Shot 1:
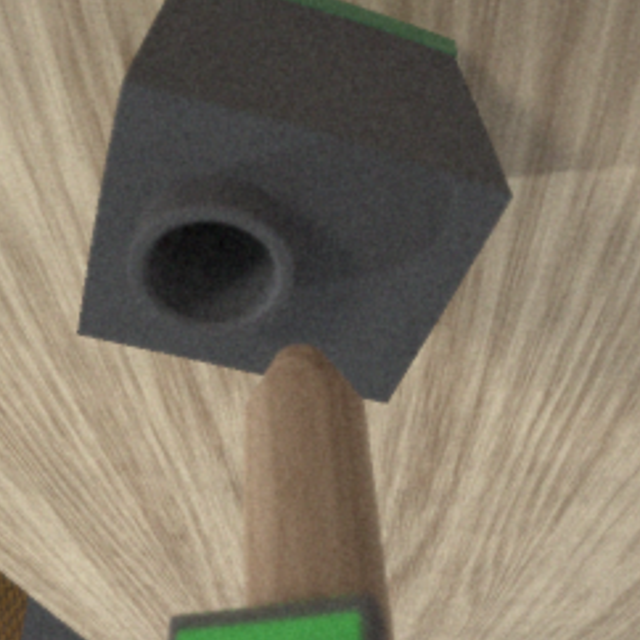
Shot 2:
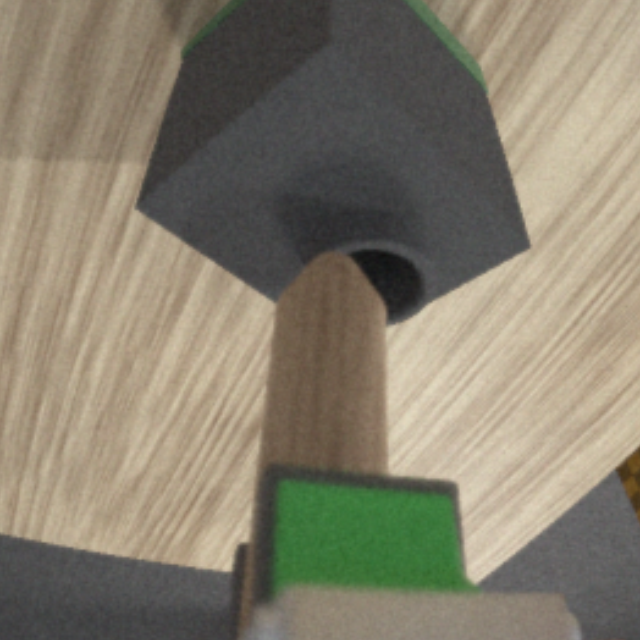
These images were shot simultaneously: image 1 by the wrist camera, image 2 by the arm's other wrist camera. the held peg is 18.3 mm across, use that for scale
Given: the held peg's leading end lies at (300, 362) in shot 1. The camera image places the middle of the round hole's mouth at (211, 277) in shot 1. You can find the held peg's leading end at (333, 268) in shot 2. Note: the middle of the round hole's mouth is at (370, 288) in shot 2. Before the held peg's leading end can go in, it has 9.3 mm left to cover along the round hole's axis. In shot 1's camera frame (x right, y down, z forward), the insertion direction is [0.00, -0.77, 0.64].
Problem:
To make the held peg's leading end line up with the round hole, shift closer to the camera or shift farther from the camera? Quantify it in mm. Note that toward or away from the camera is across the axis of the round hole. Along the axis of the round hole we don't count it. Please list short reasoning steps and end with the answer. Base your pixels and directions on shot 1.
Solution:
Shot 1: tip at (300, 362), round hole at (211, 277)
Shot 2: tip at (333, 268), round hole at (370, 288)
Let g be the gap along the axis, d the offset away from shot 1's camera, and s the offset to the right in shot 1
s ≈ 15.1 mm
In shot 1 it looks 11.2 mm out along the axis: 0.63 g + 0.77 d - 0.08 s = 11.2
In shot 2 it looks -3.7 mm out along the axis: 0.75 g - 0.51 d - 0.42 s = -3.7
Solving: g = 9.3 mm, d = 8.5 mm
So: Closer, 8.5 mm
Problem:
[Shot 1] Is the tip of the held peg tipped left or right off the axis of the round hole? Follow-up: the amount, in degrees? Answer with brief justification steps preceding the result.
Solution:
Tip at (300, 362)
30 mm back along its center line: (311, 526)
If it were straight, that would be at (299, 522)
The difference has a component of 12.9 px right
At about 7.46 px/mm, that's 12.9 / 7.46 = 1.7 mm
Its rear end leans asin(1.7 / 30) = 3° that way, so its tip points left
So: Left, 3 deg
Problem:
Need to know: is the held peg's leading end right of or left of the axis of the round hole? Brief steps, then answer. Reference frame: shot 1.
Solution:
Tip at (300, 362), round hole at (211, 277)
Gap along the axis ≈ 9.3 mm
Pushed straight in, it lands at (300, 323)
Its miss has a component of 92.9 px right
Scale that way ≈ 6.14 px/mm
Offset = 92.9 / 6.14 = 15.1 mm
So: Right
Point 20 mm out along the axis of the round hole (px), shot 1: (198, 367)
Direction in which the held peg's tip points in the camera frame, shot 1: [-0.06, -0.78, 0.62]
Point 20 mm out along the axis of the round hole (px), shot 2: (373, 369)
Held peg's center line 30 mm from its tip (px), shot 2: (325, 409)
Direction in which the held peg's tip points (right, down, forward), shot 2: [0.04, -0.73, 0.68]
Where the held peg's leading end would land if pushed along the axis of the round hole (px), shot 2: (333, 232)
